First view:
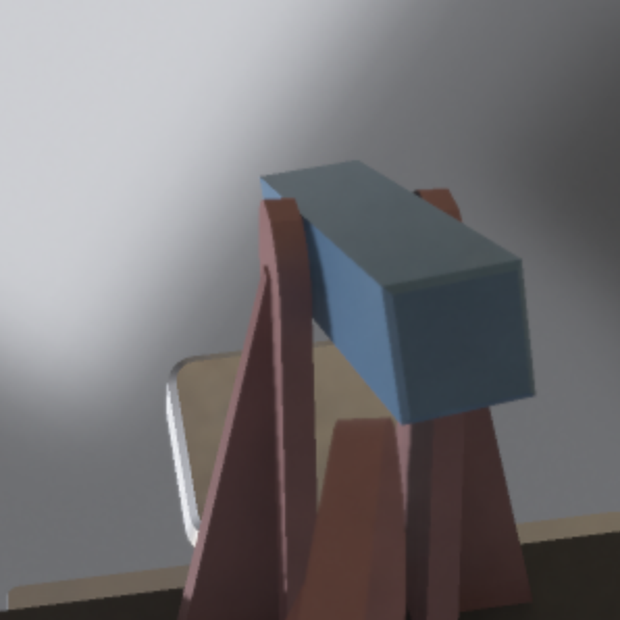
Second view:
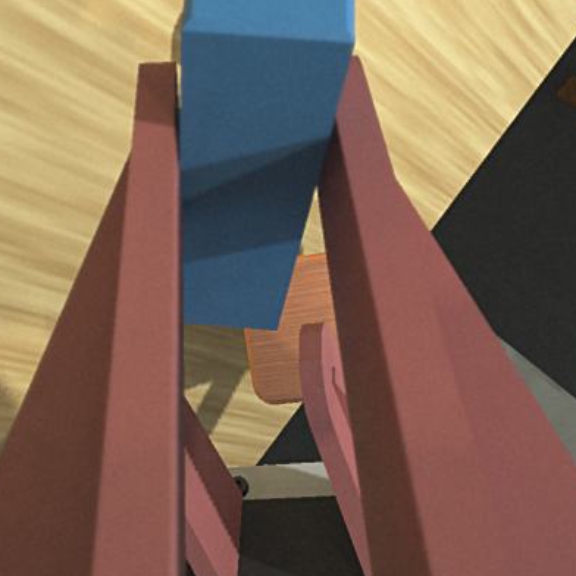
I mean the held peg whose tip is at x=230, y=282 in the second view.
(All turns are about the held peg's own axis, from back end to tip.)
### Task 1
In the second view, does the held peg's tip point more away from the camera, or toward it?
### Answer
Away

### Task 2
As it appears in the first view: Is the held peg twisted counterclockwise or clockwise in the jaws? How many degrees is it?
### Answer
5.8° counterclockwise

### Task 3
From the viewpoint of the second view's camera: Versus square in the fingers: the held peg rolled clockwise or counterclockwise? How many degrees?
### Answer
5.8° clockwise
